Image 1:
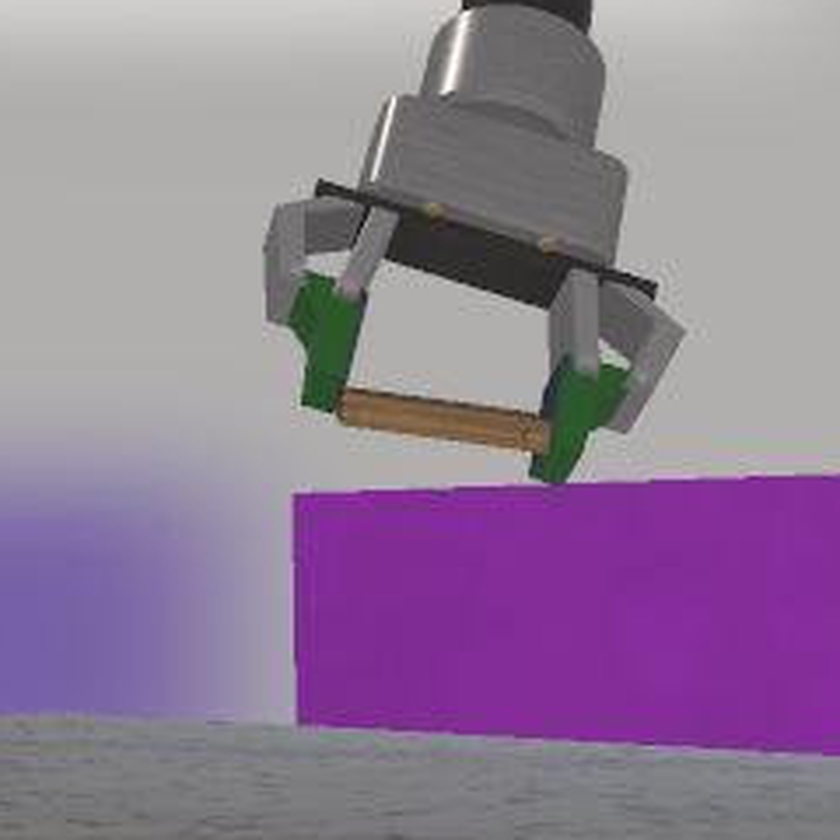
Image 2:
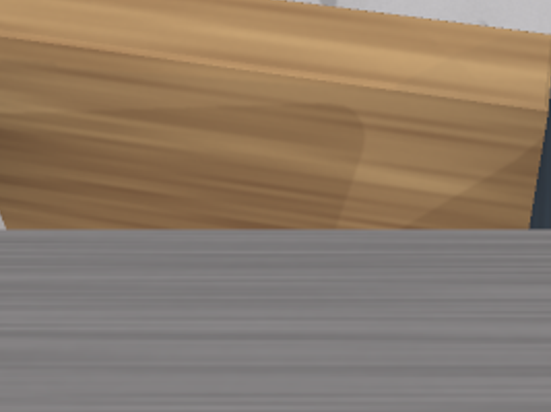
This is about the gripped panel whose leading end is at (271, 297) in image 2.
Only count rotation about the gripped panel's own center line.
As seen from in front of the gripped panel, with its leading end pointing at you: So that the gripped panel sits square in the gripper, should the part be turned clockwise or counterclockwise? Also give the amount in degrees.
10° clockwise
